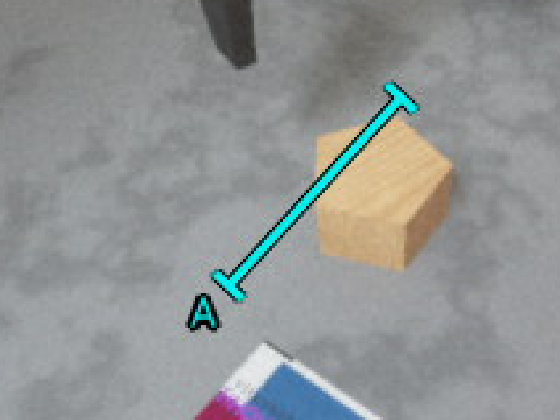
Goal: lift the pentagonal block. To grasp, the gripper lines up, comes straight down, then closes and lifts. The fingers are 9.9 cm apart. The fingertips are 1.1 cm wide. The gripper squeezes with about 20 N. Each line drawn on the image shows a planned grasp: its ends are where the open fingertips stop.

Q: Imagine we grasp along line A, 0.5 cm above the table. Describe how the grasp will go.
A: It slips out as the fingers close.
